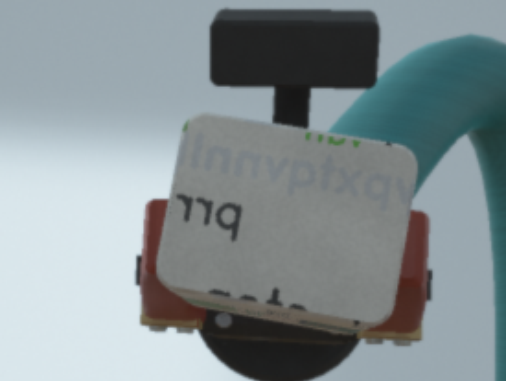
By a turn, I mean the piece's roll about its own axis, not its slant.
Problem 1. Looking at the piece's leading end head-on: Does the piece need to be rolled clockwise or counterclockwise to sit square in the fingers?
Counterclockwise
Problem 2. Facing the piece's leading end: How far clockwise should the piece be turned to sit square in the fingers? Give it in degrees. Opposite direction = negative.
-7
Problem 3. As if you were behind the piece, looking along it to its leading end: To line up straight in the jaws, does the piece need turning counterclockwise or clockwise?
Clockwise
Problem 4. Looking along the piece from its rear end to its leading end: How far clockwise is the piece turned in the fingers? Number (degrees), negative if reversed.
-7
